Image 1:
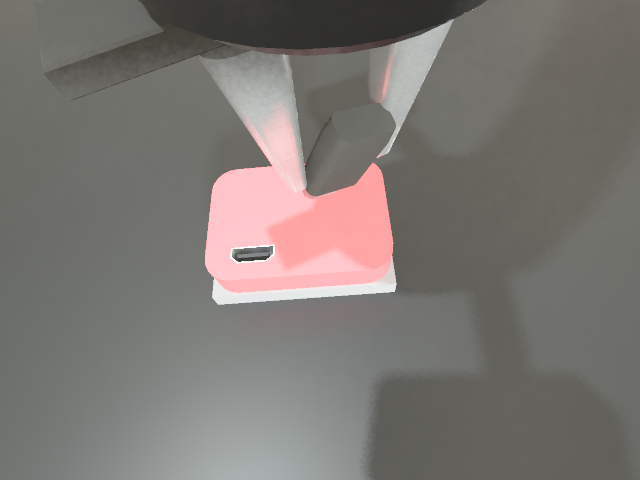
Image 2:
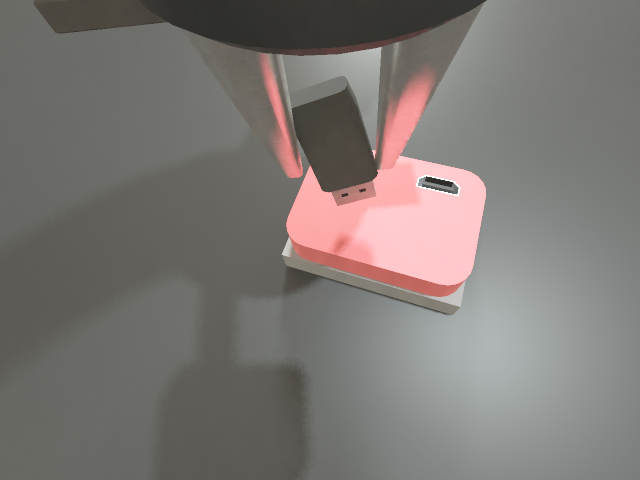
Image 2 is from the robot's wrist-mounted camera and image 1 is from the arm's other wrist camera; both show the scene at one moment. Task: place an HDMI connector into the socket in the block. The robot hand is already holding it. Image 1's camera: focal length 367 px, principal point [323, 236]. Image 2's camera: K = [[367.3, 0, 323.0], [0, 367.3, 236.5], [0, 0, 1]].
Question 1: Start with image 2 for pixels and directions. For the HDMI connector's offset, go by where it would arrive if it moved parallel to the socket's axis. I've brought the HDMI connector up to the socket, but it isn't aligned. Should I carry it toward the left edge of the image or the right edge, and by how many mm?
The right edge, 27.5 mm

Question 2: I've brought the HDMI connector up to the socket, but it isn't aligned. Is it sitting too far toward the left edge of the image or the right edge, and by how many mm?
The left edge, 27.5 mm
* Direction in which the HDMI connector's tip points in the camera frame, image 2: [0.33, 0.63, 0.70]

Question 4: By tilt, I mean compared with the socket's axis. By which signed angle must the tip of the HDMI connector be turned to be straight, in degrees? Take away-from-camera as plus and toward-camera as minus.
+11.0°

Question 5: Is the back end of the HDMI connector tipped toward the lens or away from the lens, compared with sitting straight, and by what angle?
Away from the lens, 11.0°
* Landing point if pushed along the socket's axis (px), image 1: [323, 203]
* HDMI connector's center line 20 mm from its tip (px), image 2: [339, 151]

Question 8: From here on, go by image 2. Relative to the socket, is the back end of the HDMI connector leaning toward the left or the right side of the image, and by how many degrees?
Toward the left side, 18.6 degrees

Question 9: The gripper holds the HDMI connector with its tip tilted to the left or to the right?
The tip is tilted to the right.
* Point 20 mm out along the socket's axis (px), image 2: [451, 149]

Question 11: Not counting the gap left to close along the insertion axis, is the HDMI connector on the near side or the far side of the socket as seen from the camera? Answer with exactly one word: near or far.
near

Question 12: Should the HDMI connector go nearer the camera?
No
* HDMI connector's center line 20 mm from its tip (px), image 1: [339, 161]
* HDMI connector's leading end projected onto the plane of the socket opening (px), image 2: [356, 209]
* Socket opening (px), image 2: [438, 184]

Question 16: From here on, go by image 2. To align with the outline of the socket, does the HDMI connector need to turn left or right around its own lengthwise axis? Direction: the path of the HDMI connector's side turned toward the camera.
Left

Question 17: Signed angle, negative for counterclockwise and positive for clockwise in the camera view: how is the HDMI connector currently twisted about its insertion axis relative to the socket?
-22.1°
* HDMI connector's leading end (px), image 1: [321, 190]
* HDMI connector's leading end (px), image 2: [356, 197]
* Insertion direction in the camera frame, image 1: [0.07, 0.46, 0.89]
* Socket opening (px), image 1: [252, 254]
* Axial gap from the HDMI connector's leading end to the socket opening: 8.4 mm
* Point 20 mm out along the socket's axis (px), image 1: [236, 226]

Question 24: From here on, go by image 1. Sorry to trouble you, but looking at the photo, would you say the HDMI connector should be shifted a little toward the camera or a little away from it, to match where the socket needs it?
toward

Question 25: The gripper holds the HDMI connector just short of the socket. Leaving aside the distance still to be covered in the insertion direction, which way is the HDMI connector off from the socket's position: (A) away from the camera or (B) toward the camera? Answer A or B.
A
